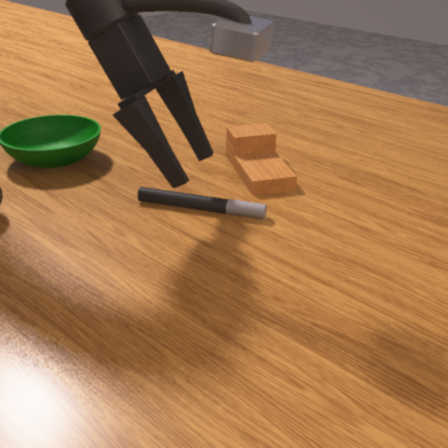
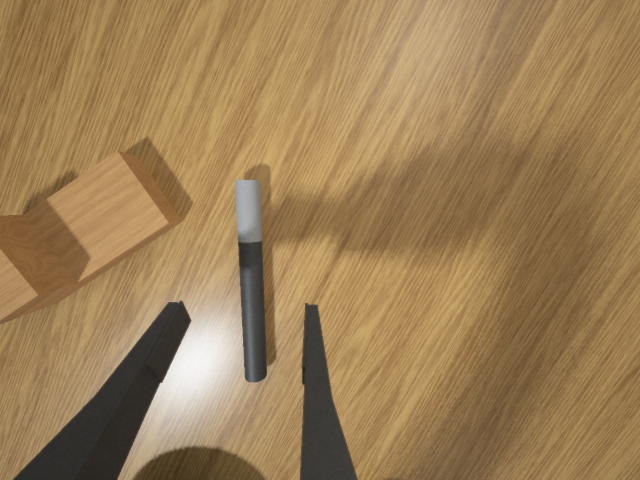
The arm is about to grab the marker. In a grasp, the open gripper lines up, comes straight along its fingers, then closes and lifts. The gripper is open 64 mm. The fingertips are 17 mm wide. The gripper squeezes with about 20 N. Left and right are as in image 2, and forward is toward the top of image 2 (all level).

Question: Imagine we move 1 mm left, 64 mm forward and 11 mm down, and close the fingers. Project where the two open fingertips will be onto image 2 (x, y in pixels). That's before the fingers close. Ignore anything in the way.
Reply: (188, 192) and (303, 195)

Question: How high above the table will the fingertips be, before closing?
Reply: 37 mm

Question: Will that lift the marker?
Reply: No.
